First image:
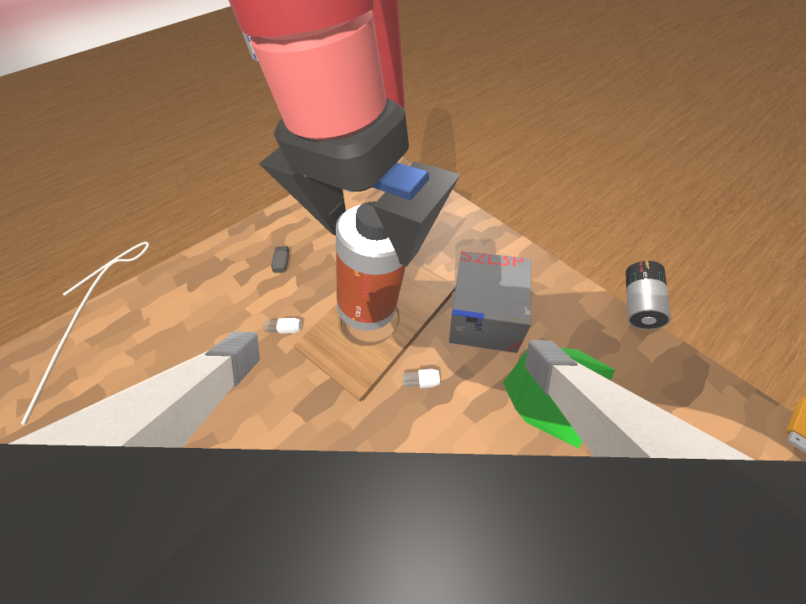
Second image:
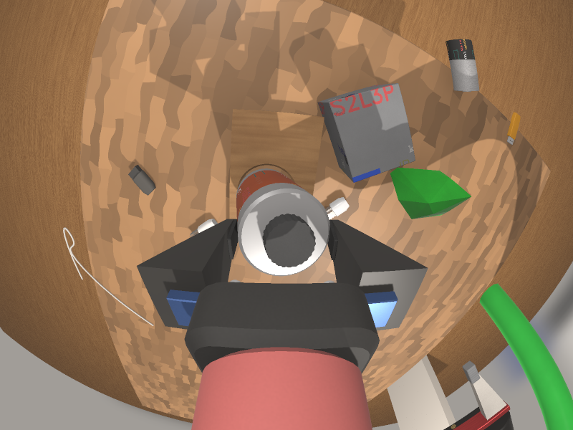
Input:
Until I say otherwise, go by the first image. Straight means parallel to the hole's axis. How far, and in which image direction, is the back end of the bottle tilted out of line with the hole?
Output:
13° to the right

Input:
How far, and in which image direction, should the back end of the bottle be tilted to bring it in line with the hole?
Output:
13° to the left

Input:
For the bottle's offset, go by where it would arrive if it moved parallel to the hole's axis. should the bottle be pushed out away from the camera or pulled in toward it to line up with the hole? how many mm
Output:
pulled in toward the camera, 2.5 mm

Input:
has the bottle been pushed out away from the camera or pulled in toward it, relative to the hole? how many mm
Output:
pushed out away from the camera, 2.5 mm

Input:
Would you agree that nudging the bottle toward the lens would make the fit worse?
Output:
No
